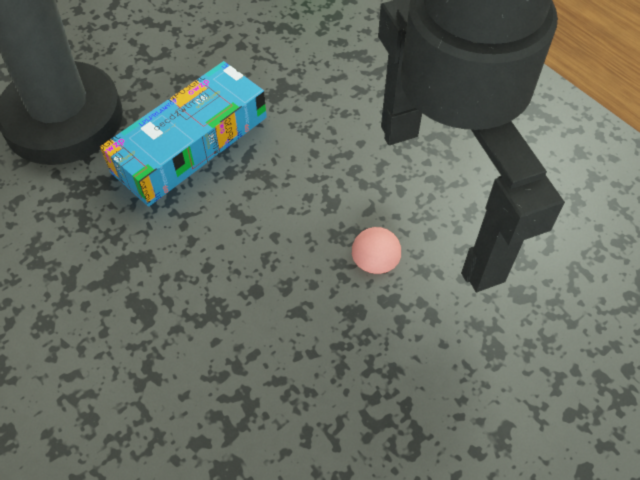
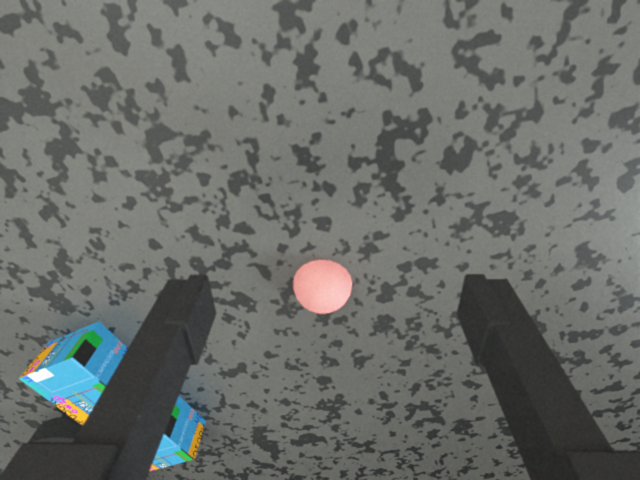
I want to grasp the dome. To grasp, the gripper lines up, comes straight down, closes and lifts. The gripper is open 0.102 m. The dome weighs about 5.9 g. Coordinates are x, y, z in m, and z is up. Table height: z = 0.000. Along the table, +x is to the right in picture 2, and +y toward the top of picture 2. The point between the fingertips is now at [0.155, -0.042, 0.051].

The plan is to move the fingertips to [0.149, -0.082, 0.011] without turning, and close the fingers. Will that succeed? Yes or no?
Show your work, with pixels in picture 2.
Open fingertips: [231, 302] and [414, 302]
Their height above the table: 0.011 m
Way in: clear.
The fingers overlap it by 0.006 m from their tips.
They meet a corner or a slope.
That's too steep for friction to hold.
Answer: No
